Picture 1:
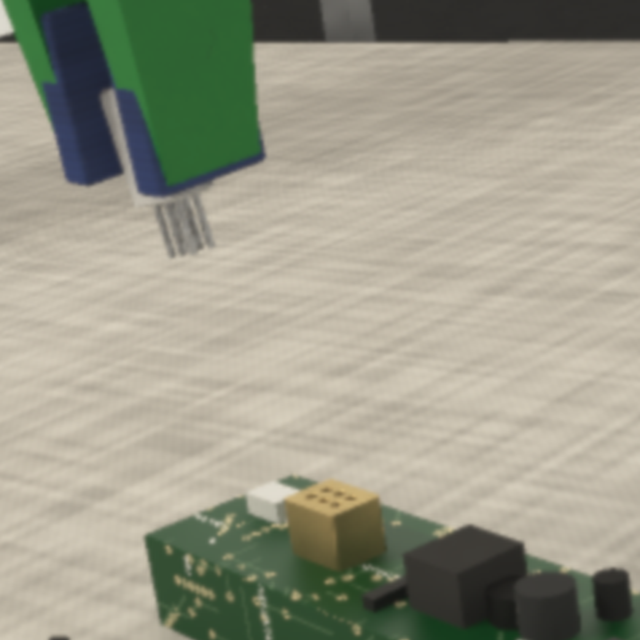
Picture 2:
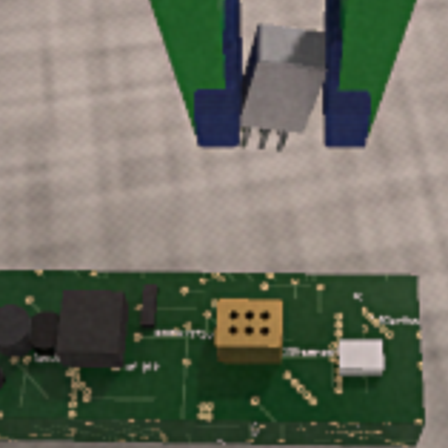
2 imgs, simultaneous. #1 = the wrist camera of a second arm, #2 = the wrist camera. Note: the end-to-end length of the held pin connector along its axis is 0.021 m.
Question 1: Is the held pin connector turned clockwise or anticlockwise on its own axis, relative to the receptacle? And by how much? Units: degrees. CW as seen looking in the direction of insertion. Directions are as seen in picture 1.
0°

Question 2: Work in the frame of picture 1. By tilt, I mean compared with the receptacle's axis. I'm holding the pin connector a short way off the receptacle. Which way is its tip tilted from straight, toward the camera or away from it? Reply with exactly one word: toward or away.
toward

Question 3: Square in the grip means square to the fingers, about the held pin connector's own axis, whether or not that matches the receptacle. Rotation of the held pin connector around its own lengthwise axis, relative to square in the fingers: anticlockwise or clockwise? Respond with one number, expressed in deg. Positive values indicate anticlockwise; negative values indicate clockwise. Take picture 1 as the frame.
0

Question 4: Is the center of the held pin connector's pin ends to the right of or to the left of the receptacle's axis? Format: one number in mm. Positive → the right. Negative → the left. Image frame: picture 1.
-12.0

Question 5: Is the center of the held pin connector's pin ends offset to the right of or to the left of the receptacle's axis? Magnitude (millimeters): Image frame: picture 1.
12.0 mm left

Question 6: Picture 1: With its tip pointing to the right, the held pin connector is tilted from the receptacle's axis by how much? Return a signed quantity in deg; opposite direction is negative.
8

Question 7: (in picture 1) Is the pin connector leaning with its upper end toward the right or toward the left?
Its upper end is leaning toward the left.

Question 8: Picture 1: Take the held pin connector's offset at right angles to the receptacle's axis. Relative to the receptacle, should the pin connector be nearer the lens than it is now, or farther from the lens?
Farther

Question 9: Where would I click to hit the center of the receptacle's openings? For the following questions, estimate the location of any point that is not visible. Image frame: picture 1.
(331, 496)

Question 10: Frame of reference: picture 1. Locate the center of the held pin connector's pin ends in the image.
(192, 253)

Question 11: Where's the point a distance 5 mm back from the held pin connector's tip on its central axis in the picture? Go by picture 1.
(179, 212)

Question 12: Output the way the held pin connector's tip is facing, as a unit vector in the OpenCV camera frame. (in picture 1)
[0.28, 0.94, 0.21]

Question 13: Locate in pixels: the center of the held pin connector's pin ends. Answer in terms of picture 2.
(261, 138)

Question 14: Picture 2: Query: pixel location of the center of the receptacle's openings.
(249, 322)

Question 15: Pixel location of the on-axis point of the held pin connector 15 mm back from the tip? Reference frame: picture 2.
(283, 74)

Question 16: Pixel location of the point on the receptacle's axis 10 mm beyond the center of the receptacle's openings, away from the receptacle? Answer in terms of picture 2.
(247, 298)

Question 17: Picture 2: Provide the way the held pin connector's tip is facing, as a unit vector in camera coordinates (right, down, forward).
[-0.20, 0.51, 0.83]

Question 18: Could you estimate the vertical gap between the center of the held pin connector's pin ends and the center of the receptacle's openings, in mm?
35.5

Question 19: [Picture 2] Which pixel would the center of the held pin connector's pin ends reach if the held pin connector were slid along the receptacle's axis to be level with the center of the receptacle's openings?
(265, 250)

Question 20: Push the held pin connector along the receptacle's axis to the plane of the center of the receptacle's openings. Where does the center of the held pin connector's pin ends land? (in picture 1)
(239, 526)

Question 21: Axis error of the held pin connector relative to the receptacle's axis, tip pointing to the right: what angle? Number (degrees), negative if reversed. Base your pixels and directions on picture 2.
-12

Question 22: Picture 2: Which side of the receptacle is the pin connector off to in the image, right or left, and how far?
Right, 3.3 mm
